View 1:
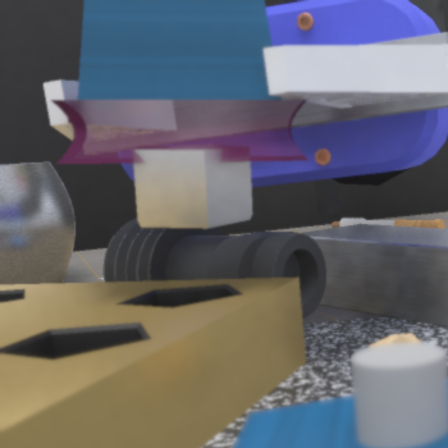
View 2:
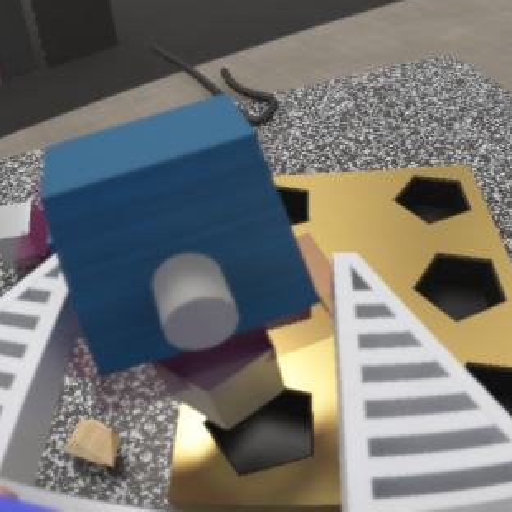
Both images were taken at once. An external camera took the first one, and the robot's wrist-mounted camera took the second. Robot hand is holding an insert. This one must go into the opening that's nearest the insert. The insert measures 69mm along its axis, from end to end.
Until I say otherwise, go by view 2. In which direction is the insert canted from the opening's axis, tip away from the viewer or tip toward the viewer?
Toward
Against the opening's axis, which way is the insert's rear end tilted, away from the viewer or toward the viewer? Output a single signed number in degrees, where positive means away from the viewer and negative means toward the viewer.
+2
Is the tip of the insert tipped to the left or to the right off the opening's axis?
Right
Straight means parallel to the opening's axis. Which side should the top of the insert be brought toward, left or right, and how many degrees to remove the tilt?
Right, 3°
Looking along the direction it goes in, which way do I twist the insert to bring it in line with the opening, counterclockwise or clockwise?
Twist it 22° clockwise.
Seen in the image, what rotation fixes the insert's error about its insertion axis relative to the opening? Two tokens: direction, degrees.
clockwise 22
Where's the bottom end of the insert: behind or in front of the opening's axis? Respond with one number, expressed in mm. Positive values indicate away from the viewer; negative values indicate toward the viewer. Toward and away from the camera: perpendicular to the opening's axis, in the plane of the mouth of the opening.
+4.2
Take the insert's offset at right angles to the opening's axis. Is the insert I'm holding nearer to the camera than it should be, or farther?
It's farther than it should be.
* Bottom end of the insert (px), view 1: (192,221)
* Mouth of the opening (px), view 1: (183,295)
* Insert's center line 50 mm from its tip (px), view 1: (180,11)
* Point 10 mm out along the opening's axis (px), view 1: (179,257)
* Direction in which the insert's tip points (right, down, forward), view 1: [0.00, 0.97, 0.23]
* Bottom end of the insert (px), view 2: (228,380)
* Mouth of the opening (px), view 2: (262,424)
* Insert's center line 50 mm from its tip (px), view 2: (170,229)
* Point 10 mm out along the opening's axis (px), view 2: (257,407)
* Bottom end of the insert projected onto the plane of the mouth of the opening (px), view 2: (240,416)
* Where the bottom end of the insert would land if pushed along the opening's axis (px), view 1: (201,297)
